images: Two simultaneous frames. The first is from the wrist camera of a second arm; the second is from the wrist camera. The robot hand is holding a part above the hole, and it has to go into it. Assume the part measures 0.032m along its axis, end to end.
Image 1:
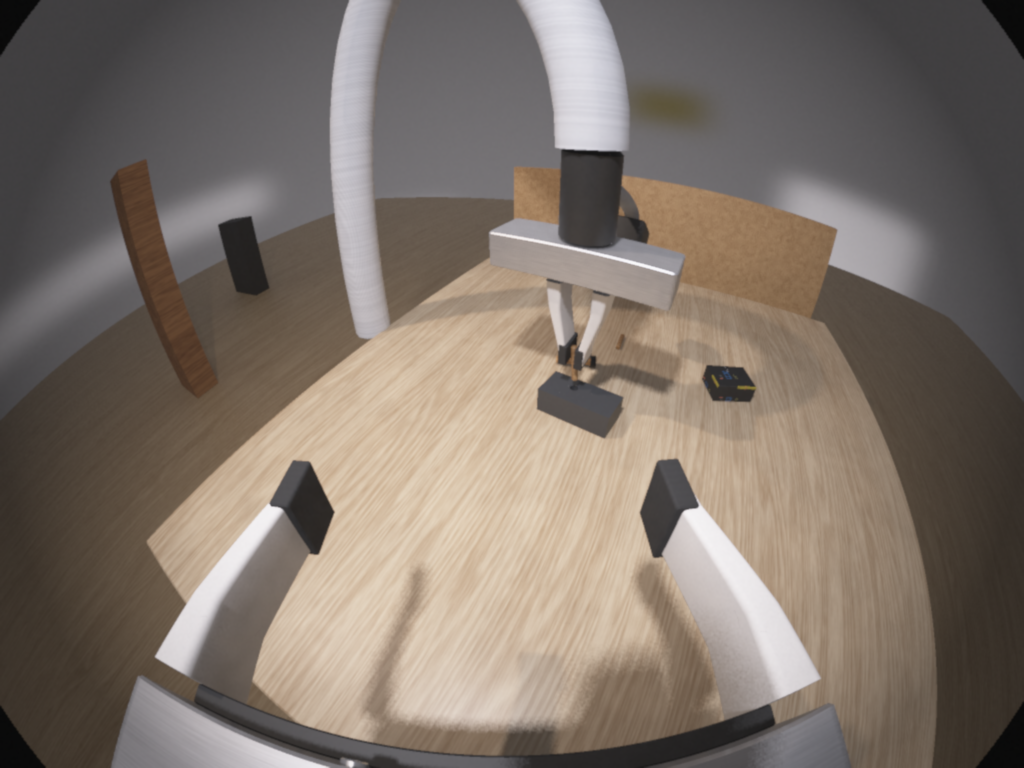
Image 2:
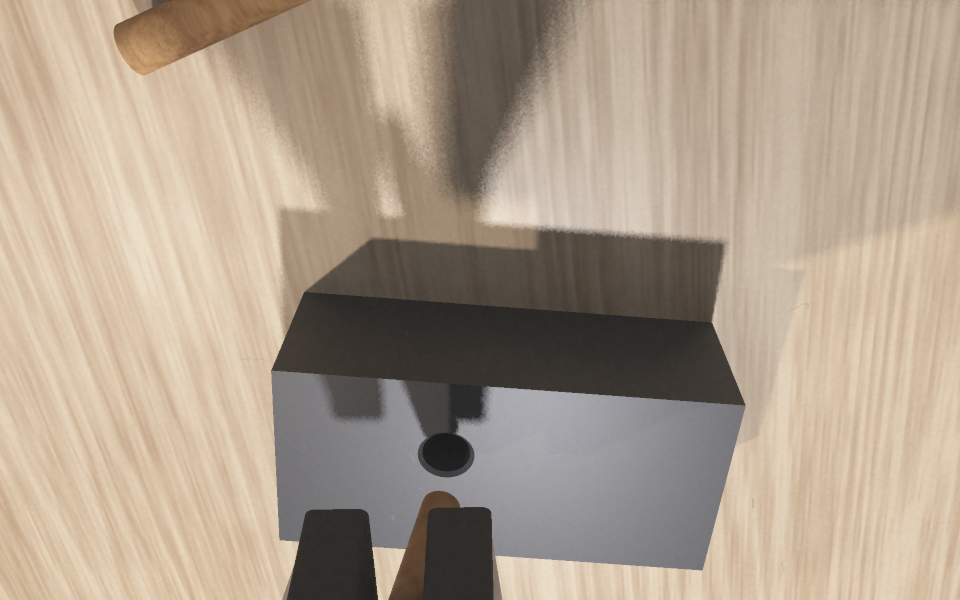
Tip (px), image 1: (574, 379)
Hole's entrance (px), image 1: (574, 387)
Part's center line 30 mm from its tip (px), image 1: (574, 349)
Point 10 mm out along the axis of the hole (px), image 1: (575, 378)
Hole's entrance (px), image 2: (446, 455)
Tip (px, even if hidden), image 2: (442, 504)
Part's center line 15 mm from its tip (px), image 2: (419, 576)
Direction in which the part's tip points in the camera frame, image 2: [0.16, -0.42, 0.89]
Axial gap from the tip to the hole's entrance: 9.9 mm
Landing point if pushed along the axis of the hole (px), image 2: (446, 460)
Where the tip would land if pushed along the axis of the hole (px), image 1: (573, 388)
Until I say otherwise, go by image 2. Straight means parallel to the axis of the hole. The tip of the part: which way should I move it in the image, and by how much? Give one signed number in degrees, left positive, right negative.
8°
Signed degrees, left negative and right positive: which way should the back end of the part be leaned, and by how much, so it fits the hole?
+8°
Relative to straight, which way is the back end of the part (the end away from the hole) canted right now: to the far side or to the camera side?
Camera side
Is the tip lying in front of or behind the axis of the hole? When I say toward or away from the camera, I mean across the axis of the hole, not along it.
Behind
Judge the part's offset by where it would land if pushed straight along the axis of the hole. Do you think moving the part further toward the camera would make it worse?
No
